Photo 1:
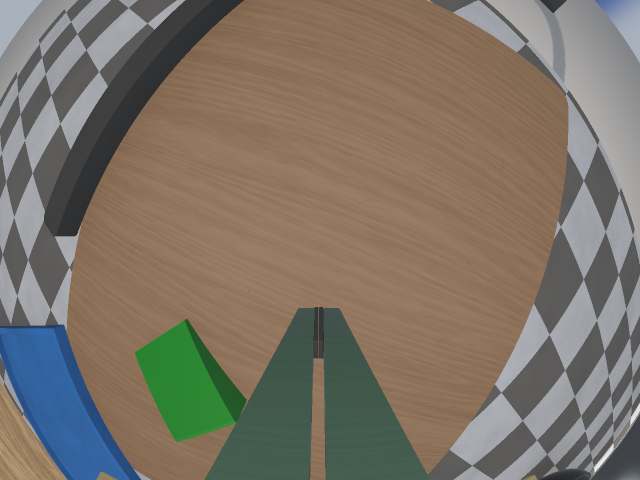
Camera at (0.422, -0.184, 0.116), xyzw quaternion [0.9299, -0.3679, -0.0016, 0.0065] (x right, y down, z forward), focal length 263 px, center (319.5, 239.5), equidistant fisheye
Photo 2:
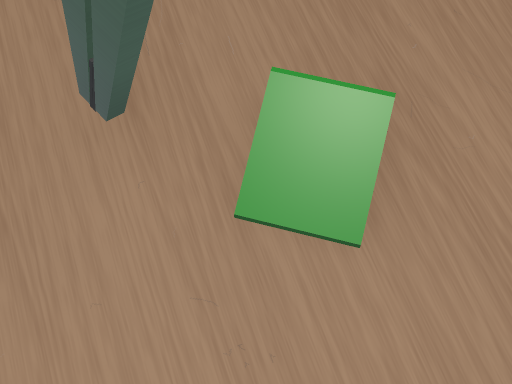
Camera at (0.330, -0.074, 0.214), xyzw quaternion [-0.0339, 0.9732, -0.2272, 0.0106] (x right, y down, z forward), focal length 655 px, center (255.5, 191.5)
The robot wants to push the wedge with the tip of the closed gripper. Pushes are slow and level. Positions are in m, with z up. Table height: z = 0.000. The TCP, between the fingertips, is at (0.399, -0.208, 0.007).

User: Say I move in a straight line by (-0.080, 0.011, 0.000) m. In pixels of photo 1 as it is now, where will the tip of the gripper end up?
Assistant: (192, 392)

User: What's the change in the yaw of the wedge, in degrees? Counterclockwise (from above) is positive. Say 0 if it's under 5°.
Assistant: 0
